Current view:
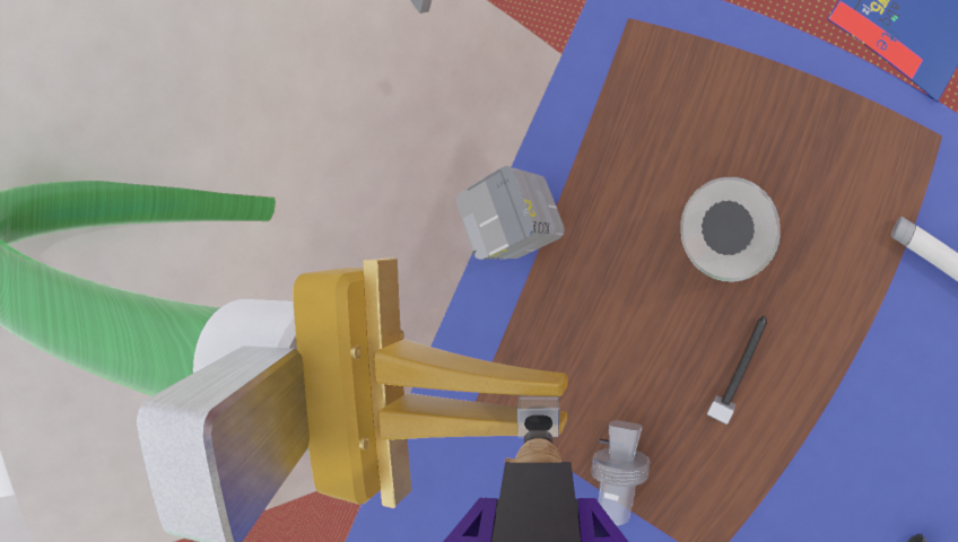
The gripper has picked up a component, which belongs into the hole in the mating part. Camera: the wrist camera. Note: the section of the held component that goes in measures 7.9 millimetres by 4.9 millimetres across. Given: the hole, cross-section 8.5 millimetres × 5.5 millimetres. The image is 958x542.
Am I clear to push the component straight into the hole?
Yes. It's lined up and straight, so push it straight in.
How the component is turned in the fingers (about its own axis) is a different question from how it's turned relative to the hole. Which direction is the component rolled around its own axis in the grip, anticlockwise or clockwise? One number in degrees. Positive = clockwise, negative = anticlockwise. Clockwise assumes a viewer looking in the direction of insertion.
0
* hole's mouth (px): [538, 423]
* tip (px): [538, 438]
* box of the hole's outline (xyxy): [524, 415, 552, 432]
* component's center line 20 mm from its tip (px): [537, 471]
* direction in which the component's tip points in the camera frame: [0.12, -0.07, 0.99]
